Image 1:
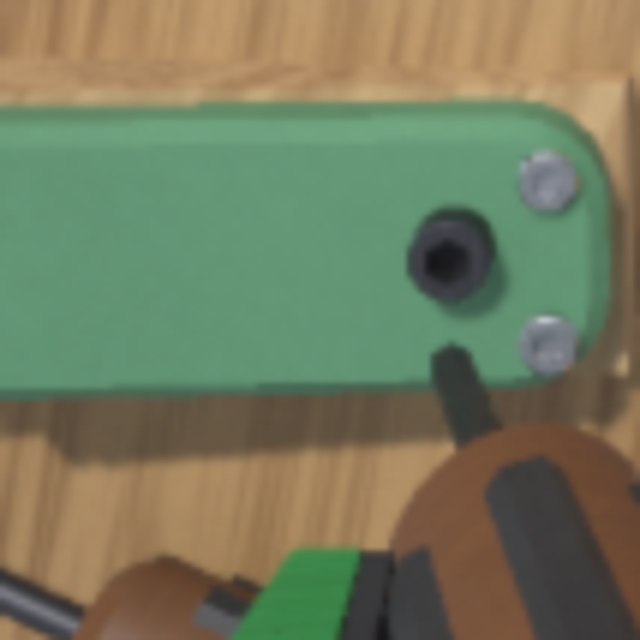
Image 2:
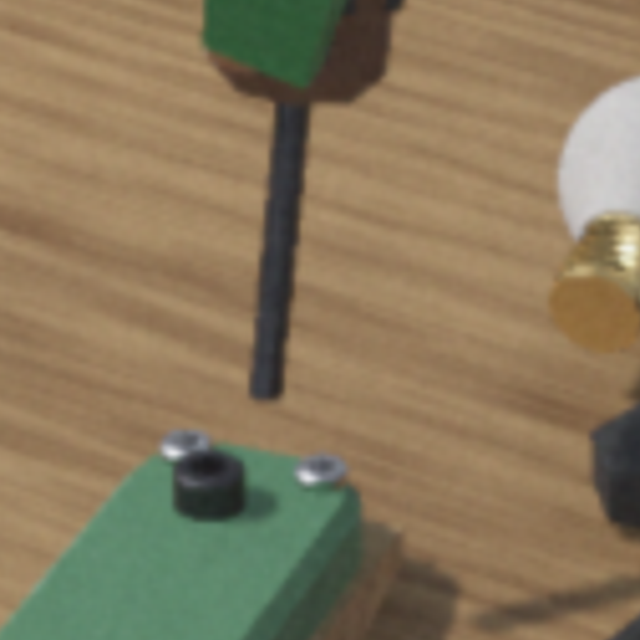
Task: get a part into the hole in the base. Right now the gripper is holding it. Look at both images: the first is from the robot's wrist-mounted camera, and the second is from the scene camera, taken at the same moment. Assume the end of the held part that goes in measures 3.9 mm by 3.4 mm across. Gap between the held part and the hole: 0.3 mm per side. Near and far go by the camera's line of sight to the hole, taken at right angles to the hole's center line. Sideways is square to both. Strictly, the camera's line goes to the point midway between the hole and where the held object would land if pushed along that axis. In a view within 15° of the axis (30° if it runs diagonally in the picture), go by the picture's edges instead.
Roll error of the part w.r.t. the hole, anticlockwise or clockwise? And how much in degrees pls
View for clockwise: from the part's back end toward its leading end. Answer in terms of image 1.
Hard to tell from this view: somewhere between 20° clockwise and 14° anticlockwise. A closer look or another angle would help.
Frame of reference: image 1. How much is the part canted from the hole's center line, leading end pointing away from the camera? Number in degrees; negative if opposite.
6
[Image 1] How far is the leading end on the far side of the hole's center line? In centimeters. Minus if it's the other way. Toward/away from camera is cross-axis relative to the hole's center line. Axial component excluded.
0.50
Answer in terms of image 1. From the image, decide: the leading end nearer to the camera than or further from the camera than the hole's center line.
Further
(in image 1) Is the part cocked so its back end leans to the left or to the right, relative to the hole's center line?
Right
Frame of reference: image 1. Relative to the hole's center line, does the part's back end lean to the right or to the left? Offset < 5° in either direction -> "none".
Right
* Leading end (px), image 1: x=449, y=362
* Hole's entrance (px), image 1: x=447, y=262
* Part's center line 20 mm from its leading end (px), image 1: x=487, y=461
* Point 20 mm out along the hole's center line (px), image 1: x=411, y=348
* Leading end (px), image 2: x=265, y=398
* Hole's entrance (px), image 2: x=209, y=465
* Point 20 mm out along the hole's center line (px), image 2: x=206, y=297
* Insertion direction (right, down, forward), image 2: [-0.02, 0.90, 0.44]
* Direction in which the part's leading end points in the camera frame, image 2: [-0.11, 0.98, 0.18]
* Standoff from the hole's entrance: 0.85 cm
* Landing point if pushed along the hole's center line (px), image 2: x=265, y=469
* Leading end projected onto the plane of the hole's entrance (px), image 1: x=463, y=325
